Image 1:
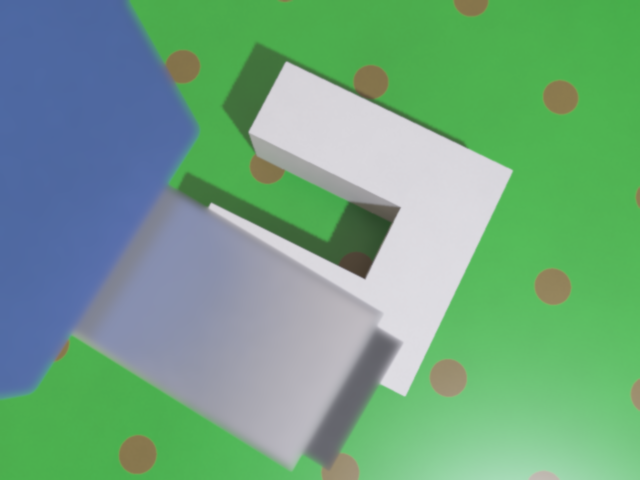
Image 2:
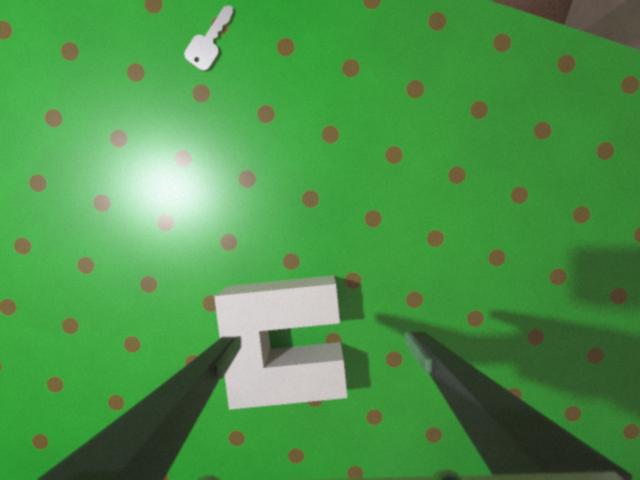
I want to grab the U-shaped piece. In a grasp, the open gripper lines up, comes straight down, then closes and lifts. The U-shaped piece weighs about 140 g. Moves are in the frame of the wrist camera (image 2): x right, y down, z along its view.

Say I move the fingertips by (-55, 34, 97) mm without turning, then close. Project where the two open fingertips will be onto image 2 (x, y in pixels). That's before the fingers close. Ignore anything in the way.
(198, 344) and (290, 342)

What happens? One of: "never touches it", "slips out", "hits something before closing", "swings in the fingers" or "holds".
holds

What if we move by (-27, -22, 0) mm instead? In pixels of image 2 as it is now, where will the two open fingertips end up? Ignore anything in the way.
(173, 287) and (337, 283)

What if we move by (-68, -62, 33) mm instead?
(124, 197) and (254, 194)
